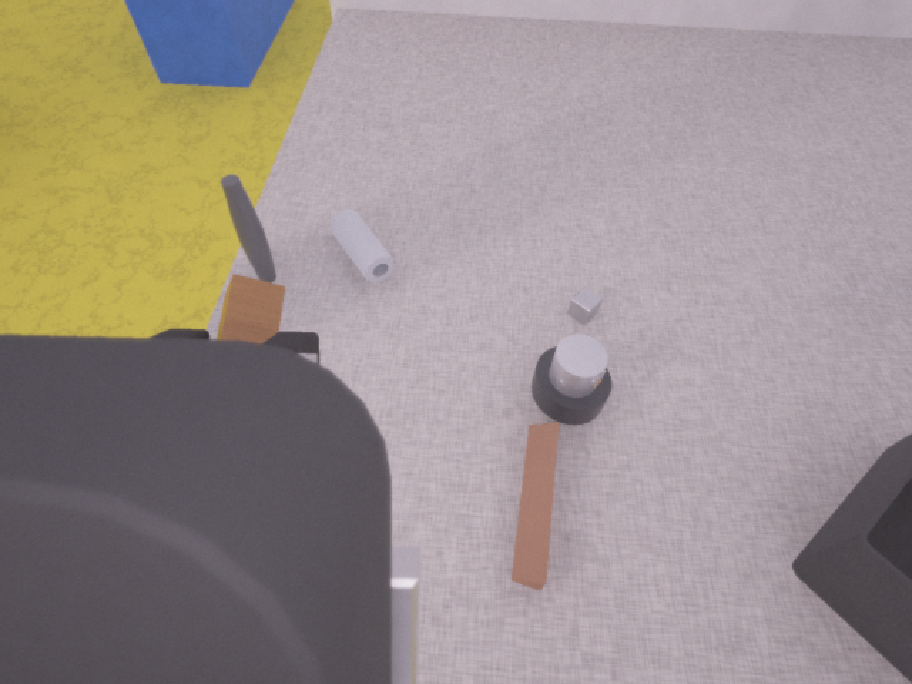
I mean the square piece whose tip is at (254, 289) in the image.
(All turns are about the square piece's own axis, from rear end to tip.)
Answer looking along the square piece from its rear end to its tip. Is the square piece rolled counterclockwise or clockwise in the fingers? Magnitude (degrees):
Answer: 29.1° clockwise
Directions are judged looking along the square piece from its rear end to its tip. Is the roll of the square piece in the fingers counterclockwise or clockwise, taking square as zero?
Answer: clockwise
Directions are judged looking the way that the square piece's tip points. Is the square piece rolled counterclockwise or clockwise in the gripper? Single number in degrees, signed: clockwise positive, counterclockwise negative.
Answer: 29.1
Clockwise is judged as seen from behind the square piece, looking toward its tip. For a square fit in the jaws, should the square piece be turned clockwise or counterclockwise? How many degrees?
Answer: 29.1° counterclockwise
